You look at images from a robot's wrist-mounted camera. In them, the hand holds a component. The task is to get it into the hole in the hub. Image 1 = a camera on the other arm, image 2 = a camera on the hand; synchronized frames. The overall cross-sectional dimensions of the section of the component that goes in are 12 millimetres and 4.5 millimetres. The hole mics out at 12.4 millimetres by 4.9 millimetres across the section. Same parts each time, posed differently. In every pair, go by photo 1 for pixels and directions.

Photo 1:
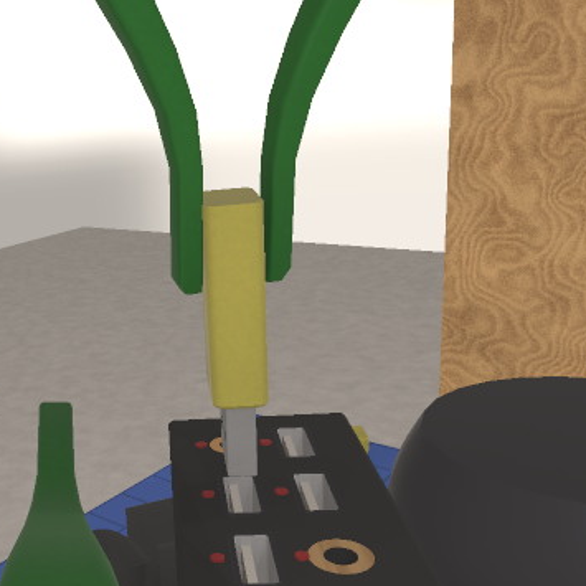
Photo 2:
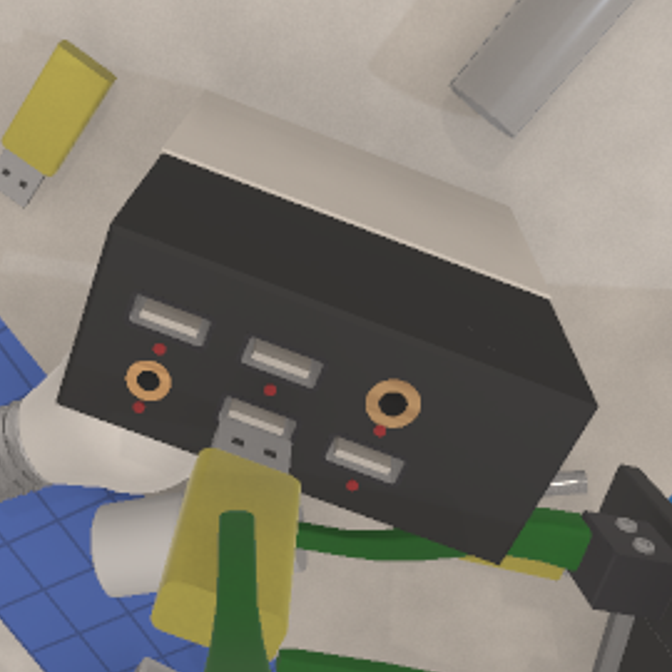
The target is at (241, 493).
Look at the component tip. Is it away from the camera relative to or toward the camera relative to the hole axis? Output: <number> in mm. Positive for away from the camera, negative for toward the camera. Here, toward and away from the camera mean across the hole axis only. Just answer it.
0.1

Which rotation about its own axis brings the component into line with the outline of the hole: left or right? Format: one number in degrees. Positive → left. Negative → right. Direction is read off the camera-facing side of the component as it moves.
0

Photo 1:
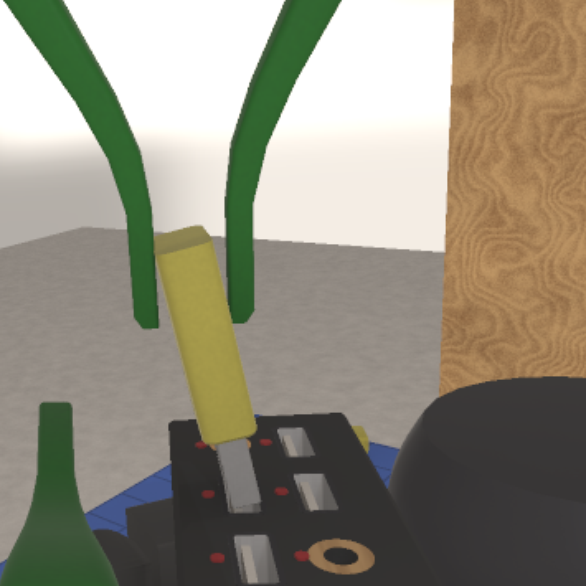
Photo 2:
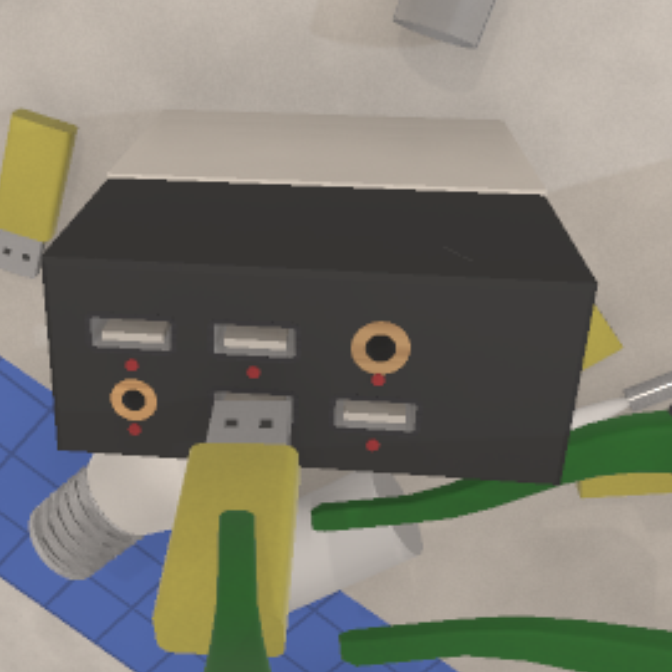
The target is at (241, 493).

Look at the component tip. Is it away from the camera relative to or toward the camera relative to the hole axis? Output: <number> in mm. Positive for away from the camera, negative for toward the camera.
-0.2

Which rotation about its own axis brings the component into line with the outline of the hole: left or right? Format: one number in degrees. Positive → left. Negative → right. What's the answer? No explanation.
4

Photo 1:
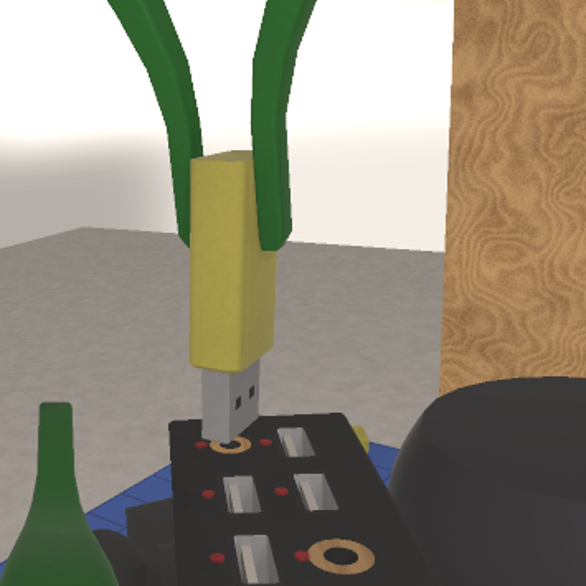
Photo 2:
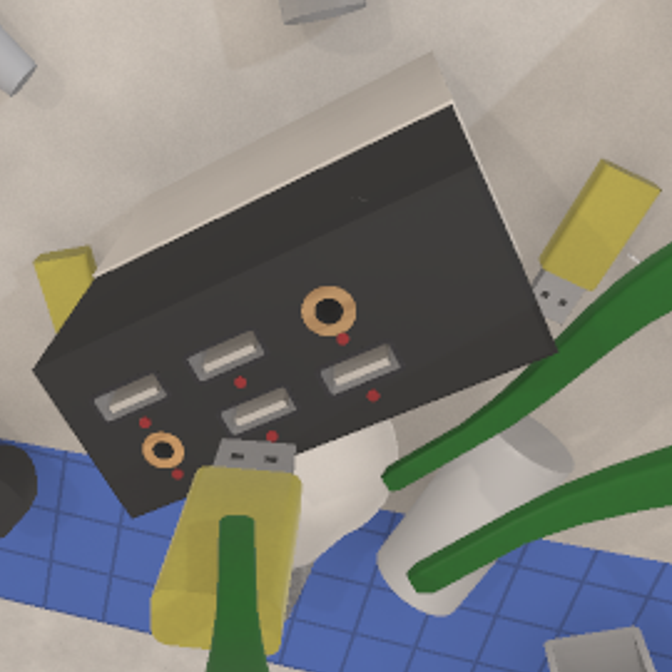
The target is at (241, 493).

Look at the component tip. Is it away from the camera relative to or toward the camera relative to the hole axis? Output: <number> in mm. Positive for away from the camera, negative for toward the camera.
-0.8

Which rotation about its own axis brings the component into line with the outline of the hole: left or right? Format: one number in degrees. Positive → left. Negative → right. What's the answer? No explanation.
-29

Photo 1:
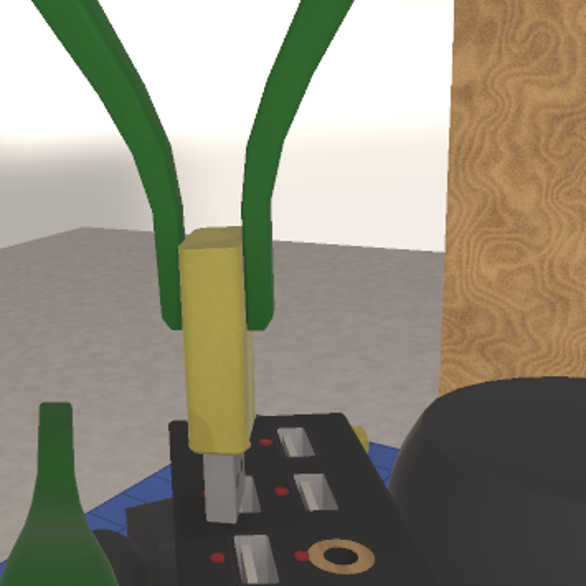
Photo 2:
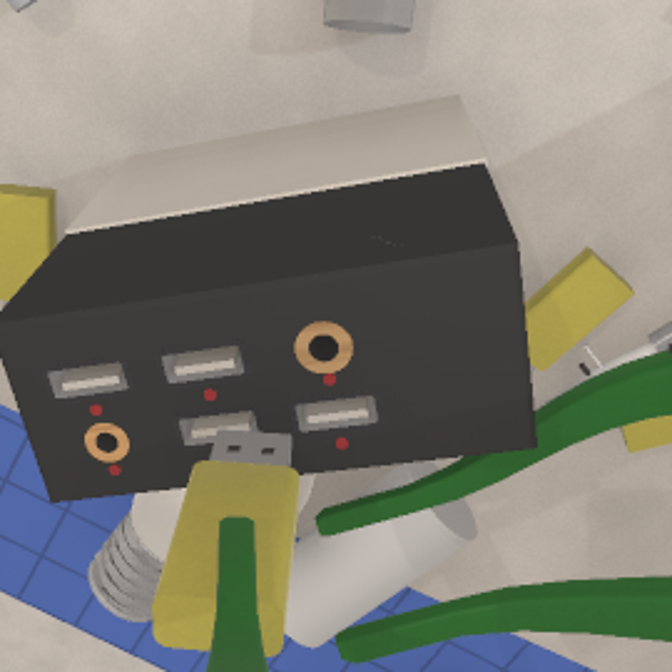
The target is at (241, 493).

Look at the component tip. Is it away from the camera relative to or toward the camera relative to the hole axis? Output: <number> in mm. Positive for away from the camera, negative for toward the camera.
-5.7

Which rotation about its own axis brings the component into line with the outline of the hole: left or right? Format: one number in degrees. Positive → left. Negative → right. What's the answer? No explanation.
-13

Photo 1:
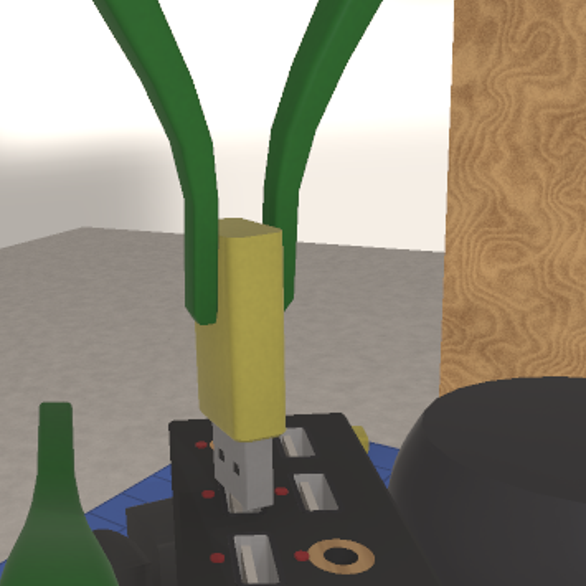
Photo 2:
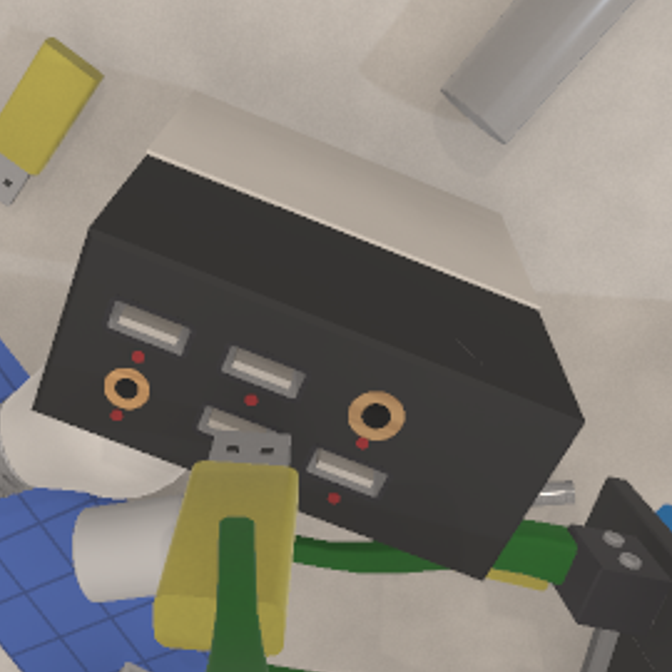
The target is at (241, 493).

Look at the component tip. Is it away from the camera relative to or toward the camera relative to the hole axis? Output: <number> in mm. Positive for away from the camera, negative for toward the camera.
-2.9

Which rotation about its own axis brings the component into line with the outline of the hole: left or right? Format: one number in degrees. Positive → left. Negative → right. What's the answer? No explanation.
20

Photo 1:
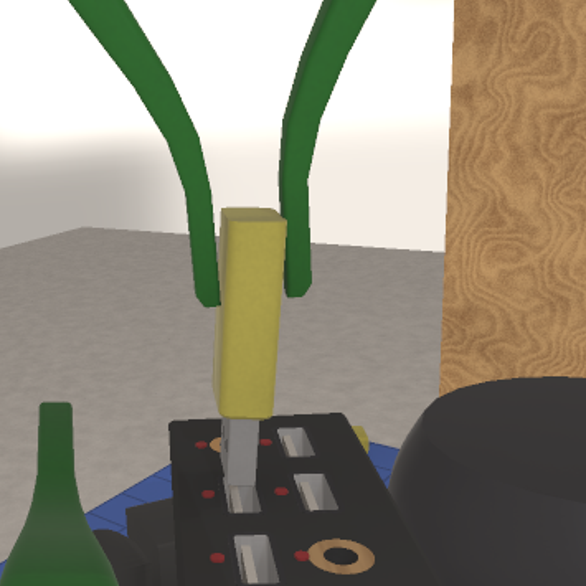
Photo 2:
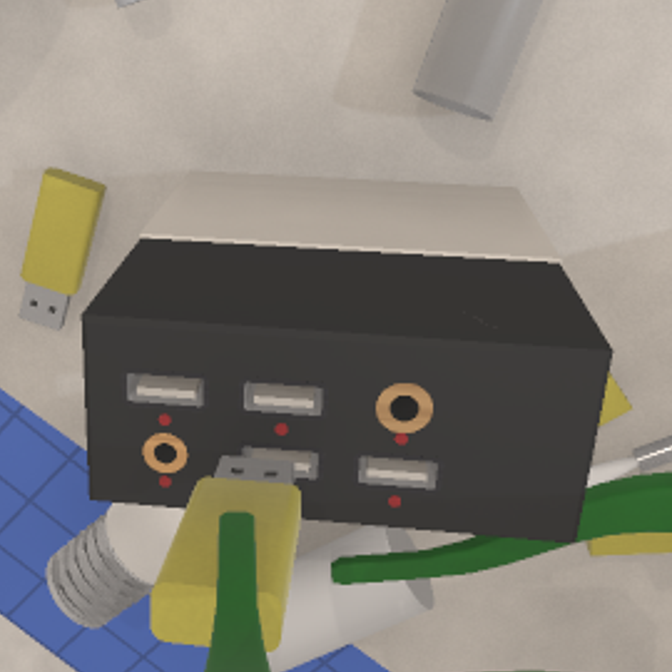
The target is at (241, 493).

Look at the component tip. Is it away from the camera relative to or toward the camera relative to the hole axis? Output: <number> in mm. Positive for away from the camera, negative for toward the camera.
3.3

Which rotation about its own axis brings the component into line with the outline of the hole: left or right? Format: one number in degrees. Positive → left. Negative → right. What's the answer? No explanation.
1
